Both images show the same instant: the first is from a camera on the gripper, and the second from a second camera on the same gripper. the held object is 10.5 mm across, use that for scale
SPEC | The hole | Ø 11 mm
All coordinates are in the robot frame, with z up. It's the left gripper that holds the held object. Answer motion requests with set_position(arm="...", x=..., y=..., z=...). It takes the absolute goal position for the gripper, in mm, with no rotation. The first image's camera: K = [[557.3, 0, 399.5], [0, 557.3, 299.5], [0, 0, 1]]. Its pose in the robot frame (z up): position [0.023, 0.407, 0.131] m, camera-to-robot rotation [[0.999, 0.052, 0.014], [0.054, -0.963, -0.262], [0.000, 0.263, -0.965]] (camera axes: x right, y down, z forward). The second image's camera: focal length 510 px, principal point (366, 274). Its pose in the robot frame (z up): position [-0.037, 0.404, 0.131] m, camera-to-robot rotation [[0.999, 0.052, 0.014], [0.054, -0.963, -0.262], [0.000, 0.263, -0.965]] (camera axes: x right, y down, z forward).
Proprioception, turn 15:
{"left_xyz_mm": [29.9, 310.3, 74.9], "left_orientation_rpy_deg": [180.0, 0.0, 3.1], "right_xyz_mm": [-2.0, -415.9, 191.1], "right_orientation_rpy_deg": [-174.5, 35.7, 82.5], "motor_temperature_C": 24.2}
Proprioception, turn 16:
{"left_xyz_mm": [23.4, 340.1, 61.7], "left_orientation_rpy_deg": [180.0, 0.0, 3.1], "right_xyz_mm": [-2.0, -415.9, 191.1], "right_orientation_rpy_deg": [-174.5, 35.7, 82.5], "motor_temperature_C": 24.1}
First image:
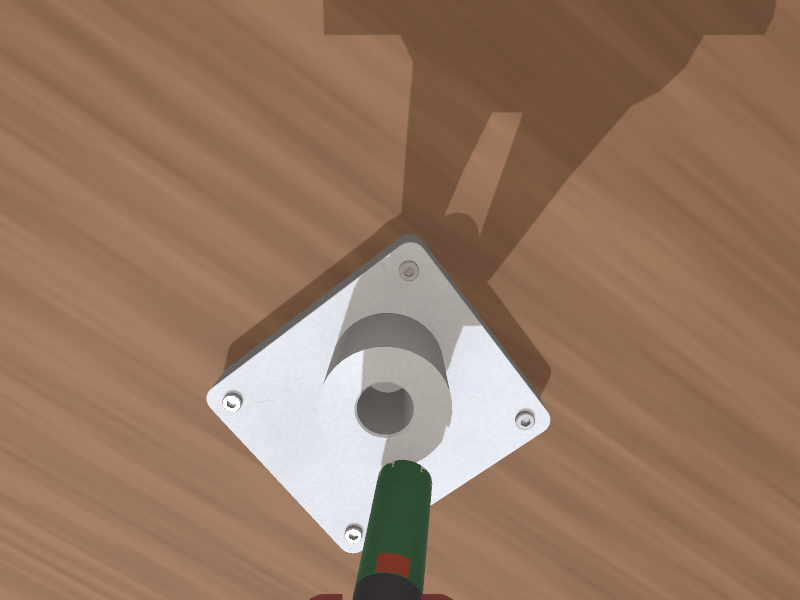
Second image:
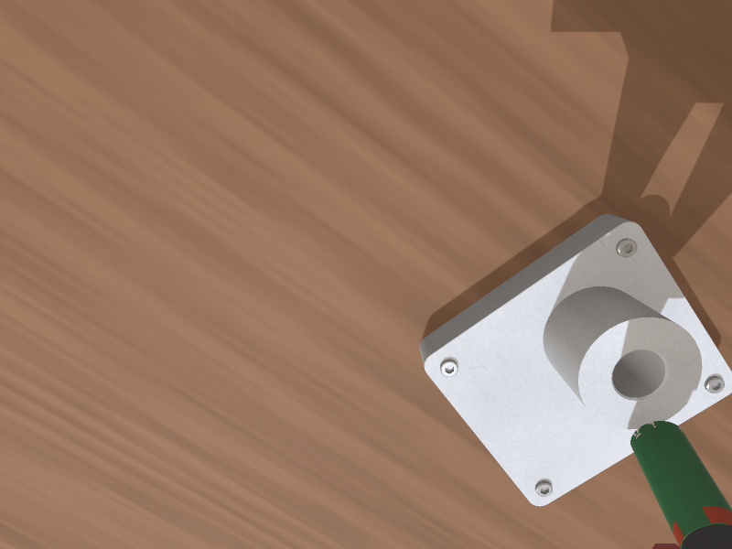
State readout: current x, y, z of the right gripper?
[-2.0, -415.9, 191.1]

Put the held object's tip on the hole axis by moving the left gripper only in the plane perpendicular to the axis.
set_position(arm="left", x=18.9, y=353.1, z=61.7)
